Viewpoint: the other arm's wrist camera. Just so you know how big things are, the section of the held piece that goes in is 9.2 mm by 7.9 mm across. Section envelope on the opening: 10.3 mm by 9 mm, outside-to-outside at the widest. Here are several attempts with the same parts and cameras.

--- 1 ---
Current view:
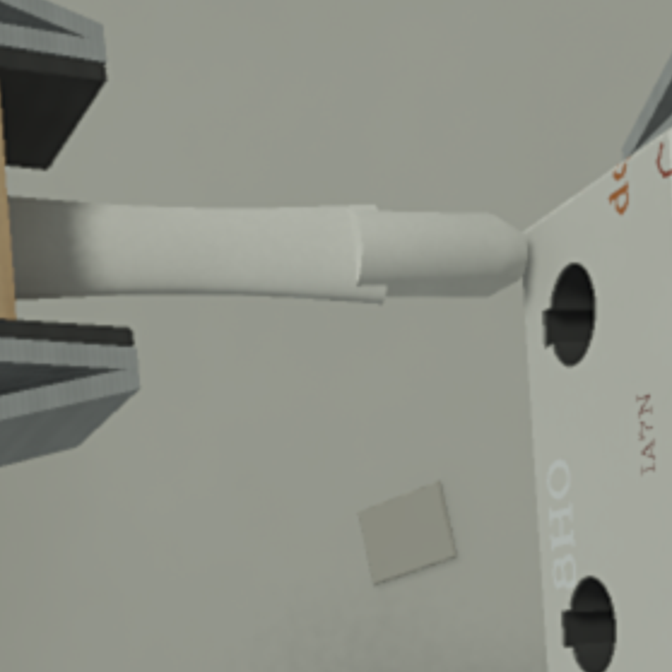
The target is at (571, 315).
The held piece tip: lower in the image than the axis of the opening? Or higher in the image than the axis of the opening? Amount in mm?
5.4 mm higher

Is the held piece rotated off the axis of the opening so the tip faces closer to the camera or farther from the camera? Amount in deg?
0°

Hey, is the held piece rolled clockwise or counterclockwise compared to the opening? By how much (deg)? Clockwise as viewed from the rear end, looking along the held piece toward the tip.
8° counterclockwise

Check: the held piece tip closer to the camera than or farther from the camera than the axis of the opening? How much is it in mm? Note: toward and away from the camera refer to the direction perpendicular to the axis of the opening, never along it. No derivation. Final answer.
10.3 mm farther
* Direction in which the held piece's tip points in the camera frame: [0.97, -0.06, 0.25]
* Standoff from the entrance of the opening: 1.0 mm

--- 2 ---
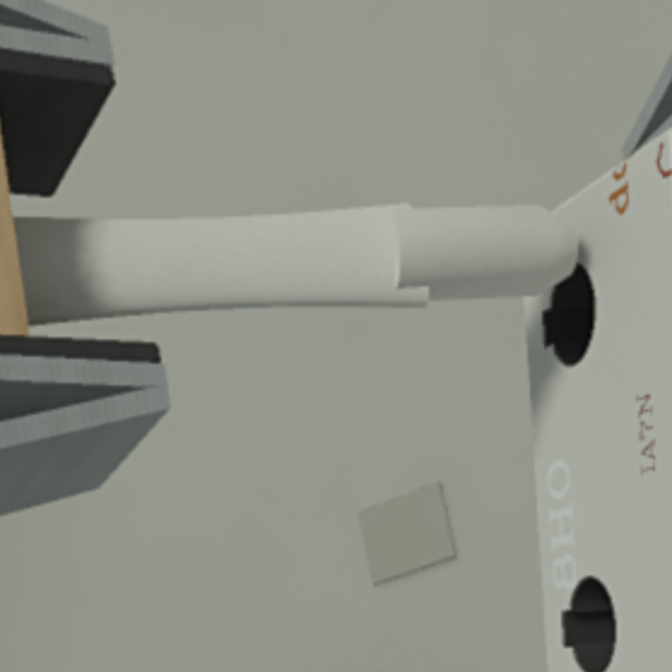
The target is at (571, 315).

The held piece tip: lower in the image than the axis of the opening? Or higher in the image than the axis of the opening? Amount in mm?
5.8 mm higher

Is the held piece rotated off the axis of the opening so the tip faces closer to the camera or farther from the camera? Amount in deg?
1° farther

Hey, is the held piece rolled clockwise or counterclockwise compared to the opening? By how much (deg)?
14° counterclockwise

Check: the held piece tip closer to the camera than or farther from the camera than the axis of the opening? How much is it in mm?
2.1 mm closer
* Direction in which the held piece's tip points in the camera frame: [0.96, -0.11, 0.25]
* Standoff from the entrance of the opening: 2.0 mm

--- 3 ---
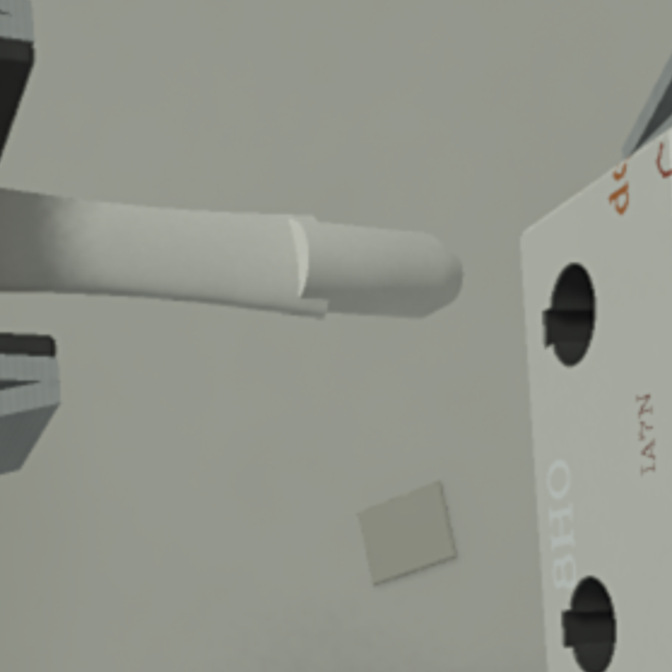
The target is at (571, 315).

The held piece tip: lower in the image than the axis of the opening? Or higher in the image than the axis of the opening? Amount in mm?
3.3 mm higher

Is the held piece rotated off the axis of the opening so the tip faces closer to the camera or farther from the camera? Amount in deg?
11° farther

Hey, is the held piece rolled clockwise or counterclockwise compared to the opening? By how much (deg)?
10° counterclockwise

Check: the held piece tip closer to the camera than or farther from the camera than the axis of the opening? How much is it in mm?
7.9 mm farther
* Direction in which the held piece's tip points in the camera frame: [0.90, -0.05, 0.44]
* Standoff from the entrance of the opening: 9.1 mm
